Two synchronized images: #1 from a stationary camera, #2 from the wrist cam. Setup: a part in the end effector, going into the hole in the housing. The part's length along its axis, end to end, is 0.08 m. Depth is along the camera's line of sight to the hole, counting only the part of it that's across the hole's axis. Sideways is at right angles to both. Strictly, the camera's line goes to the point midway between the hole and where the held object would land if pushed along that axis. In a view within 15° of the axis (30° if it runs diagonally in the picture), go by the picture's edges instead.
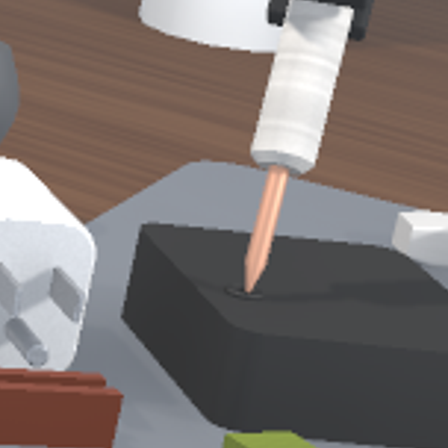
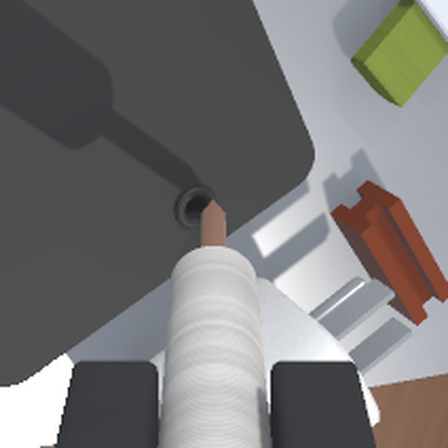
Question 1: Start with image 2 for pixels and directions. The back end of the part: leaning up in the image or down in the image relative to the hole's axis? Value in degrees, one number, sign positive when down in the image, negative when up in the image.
20
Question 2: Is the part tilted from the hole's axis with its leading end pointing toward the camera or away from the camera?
away
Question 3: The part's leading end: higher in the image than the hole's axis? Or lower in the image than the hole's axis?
higher
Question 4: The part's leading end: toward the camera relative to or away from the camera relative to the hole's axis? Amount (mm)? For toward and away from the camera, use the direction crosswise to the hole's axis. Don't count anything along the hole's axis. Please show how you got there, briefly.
Image 2: leading end at [213, 201], hole at [198, 209]
Image 1: leading end at [248, 292], hole at [244, 288]
Let g be the gap along the axis, d the offset away from image 2's camera, and s the offset downward in image 2
s ≈ -2.7 mm
In image 2 it looks 1.2 mm out along the axis: 0.59 g + 0.81 d + 0.01 s = 1.2
In image 1 it looks -0.5 mm out along the axis: 0.96 g - 0.18 d + 0.21 s = -0.5
Solving: g = 0.3 mm, d = 1.3 mm
=> away, 1.3 mm
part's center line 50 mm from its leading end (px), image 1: [305, 69]
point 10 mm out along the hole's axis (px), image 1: [255, 244]
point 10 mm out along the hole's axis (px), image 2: [224, 231]
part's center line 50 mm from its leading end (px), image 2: [214, 361]
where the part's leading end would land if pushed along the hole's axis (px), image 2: [212, 201]
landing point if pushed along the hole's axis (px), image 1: [247, 293]
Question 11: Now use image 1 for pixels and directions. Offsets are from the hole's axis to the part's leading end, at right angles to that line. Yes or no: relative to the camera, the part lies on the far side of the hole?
No
